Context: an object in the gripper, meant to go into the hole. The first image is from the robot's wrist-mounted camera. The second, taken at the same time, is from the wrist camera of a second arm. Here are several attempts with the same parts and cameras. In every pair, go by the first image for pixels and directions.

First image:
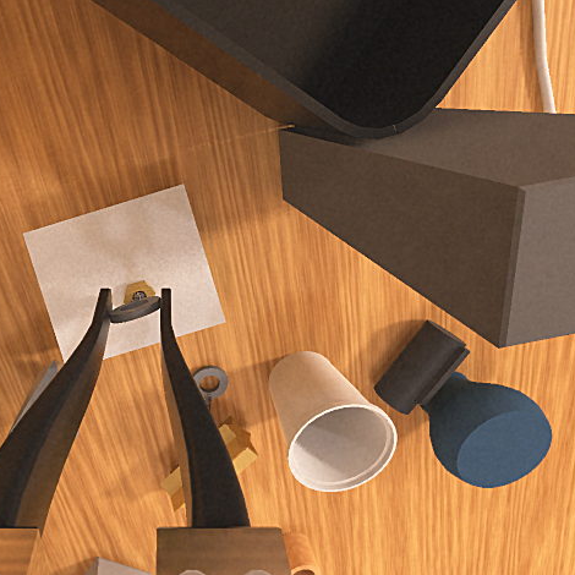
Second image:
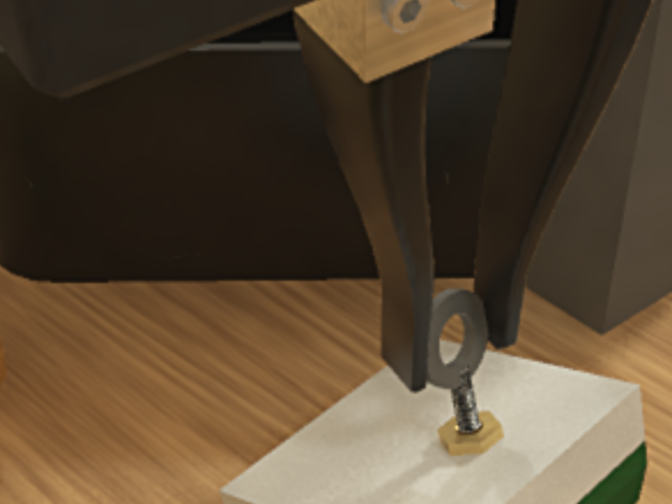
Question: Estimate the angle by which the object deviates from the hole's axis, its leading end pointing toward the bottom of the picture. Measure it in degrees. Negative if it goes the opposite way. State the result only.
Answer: 0
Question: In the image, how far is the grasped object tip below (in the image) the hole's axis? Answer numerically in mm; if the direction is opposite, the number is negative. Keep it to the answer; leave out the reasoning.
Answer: 0.0
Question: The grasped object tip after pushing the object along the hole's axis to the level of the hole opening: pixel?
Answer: (139, 297)

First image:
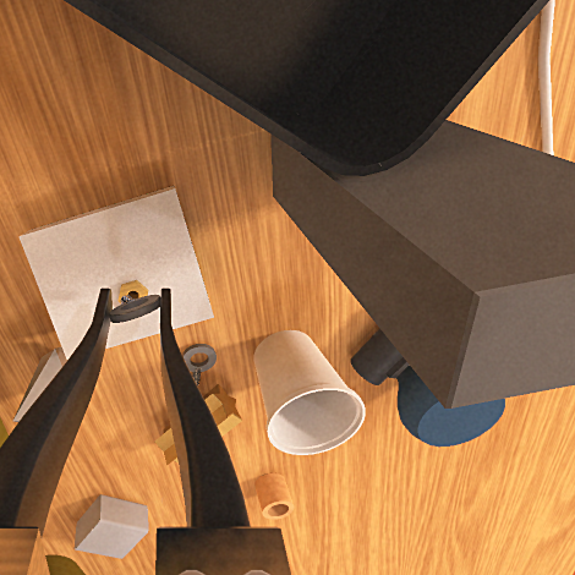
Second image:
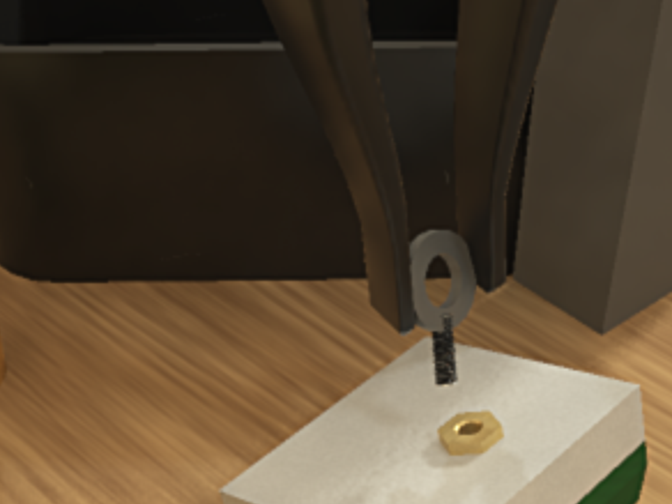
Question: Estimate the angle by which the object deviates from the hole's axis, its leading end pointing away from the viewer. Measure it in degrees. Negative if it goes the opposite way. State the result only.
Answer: +17
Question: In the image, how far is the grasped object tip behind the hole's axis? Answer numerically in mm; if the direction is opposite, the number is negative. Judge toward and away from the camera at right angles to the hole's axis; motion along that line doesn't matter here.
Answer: -1.4
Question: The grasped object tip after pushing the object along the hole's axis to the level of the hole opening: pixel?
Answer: (128, 291)

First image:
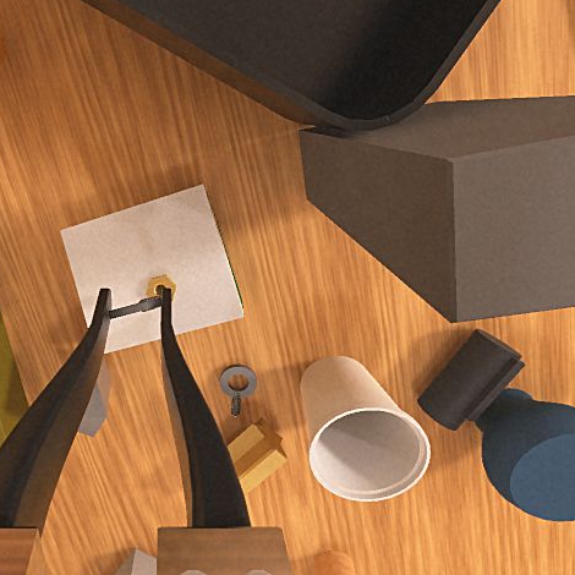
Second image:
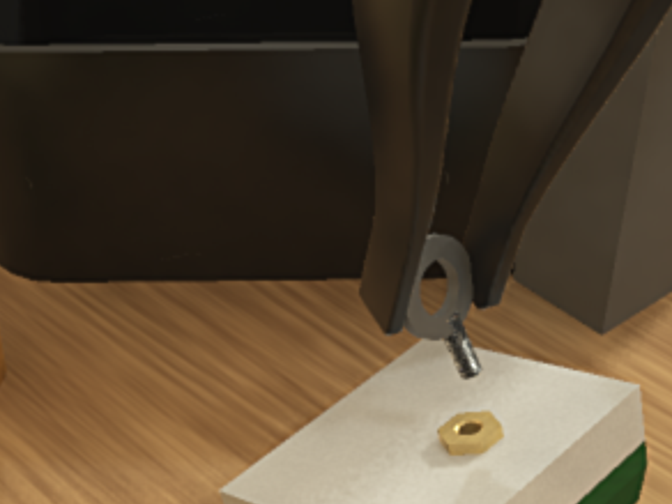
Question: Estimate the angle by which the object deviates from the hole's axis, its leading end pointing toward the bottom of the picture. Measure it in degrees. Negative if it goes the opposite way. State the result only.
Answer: +2
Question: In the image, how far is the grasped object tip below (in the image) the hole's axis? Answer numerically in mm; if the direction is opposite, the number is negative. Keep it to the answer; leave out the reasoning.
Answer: +2.2
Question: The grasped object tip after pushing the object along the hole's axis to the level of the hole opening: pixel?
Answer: (163, 296)
